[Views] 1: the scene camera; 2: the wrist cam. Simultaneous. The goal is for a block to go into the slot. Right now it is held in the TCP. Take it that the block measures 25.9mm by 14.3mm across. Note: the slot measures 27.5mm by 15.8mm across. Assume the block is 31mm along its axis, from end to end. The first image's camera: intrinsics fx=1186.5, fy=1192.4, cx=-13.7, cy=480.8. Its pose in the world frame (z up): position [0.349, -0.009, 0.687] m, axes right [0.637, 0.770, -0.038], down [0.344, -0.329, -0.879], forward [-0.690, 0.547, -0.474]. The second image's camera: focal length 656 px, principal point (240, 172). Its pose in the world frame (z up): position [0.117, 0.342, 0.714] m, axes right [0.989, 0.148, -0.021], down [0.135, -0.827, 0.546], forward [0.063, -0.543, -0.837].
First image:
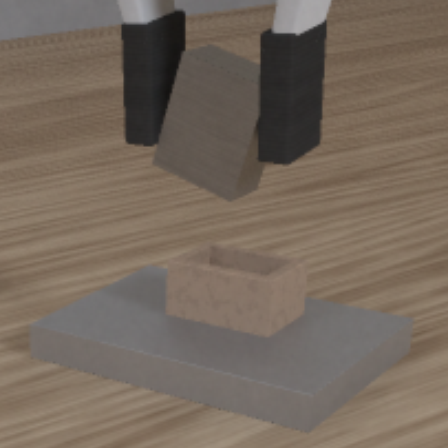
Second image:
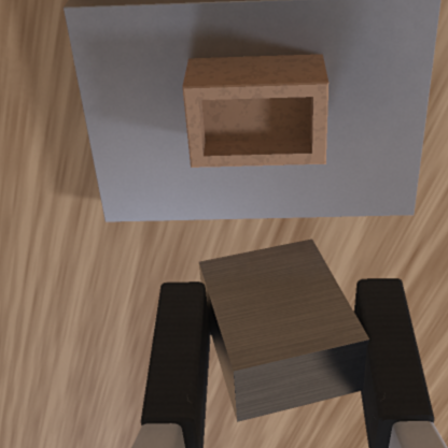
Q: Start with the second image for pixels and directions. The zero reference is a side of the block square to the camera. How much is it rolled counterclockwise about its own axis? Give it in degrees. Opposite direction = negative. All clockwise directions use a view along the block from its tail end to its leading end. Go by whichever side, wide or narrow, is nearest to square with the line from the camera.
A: -15.4
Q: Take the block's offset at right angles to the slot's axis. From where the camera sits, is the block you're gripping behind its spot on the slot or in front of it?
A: Behind
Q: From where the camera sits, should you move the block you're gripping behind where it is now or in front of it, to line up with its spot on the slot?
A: In front
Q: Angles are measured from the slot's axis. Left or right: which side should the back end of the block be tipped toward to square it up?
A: Left
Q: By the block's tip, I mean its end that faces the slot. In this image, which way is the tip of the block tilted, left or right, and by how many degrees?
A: Left, 15.7 degrees
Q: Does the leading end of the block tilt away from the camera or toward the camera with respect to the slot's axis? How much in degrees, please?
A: 0.7° away
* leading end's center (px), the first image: (204, 177)
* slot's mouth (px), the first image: (237, 260)
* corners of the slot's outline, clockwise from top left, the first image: (184, 259), (210, 245), (292, 261), (266, 275)
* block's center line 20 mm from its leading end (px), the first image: (225, 106)
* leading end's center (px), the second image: (257, 274)
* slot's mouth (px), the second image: (256, 127)
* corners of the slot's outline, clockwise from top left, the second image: (198, 100), (313, 96), (312, 153), (203, 156)
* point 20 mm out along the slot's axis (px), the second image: (256, 171)
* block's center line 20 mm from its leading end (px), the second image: (284, 338)
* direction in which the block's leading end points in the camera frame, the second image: [-0.25, -0.52, 0.82]
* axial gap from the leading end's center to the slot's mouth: 29.4 mm
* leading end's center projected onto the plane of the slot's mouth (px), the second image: (257, 199)
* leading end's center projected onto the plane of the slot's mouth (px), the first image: (199, 279)
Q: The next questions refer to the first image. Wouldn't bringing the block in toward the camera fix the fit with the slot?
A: No
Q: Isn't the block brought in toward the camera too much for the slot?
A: Yes
